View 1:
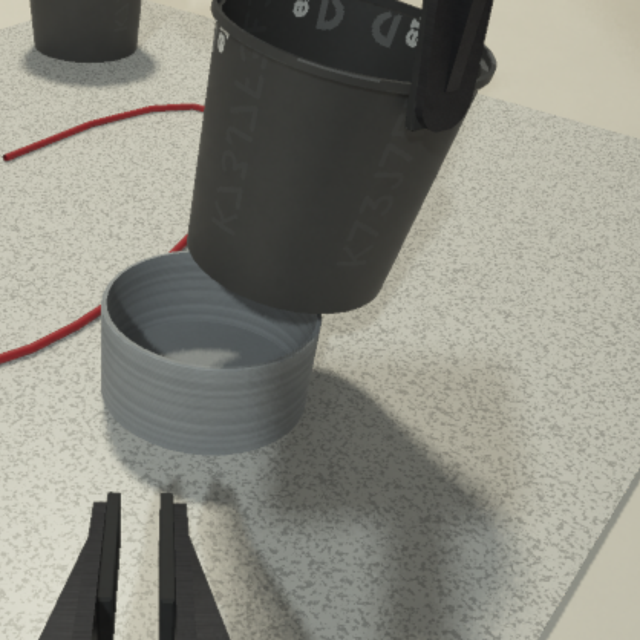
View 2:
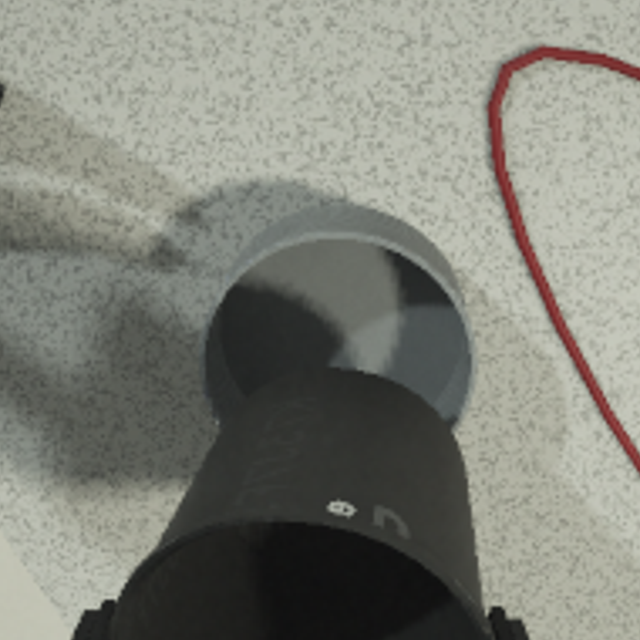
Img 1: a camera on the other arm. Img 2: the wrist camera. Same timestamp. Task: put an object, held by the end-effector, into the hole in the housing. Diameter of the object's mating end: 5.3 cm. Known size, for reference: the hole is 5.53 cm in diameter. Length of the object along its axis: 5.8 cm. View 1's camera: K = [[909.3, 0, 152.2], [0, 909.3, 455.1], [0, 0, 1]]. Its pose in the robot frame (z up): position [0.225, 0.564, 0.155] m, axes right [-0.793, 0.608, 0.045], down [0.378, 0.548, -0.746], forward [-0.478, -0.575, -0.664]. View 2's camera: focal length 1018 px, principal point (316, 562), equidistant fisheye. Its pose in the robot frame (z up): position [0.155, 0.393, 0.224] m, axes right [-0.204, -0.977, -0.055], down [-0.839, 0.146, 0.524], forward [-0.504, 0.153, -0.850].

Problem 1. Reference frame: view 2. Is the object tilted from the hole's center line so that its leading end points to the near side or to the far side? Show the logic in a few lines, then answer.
If it were straight, the object would be seen about 27° from end-on
It's seen about 33° from end-on
Its tail end leans 33 - 27 = 6° to the far side, so its leading end points to the near side
Answer: Near side
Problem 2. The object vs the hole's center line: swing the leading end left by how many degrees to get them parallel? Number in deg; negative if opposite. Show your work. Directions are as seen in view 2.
Leading end at (338, 482)
30 mm back along its center line: (321, 571)
If it were straight, that would be at (332, 557)
The difference has a component of 9.8 px left
At about 5.5 px/mm, that's 9.8 / 5.5 = 1.8 mm
Its tail end leans asin(1.8 / 30) = 3° that way, so its leading end points right
Answer: +3
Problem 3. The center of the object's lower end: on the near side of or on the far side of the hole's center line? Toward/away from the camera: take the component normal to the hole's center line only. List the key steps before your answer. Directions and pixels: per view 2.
View 2: leading end at (338, 482), hole at (337, 368)
View 1: leading end at (285, 256), hole at (211, 304)
Let g be the gap along the axis, d the offset away from view 2's camera, and s the offset to the right in view 2
s ≈ 2.4 mm
In view 2 it looks 23.3 mm out along the axis: 0.36 g + 0.93 d - 0.01 s = 23.3
In view 1 it looks 14.3 mm out along the axis: 0.85 g + 0.24 d + 0.47 s = 14.3
Solving: g = 9.4 mm, d = 21.4 mm
Answer: Far side
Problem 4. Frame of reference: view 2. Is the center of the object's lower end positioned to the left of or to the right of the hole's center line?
Right
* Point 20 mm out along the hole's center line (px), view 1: (218, 235)
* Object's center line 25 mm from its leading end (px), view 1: (311, 167)
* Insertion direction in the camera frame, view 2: [0.06, -0.52, 0.85]
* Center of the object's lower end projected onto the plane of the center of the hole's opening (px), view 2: (340, 462)
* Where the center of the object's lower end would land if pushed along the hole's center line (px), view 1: (280, 287)
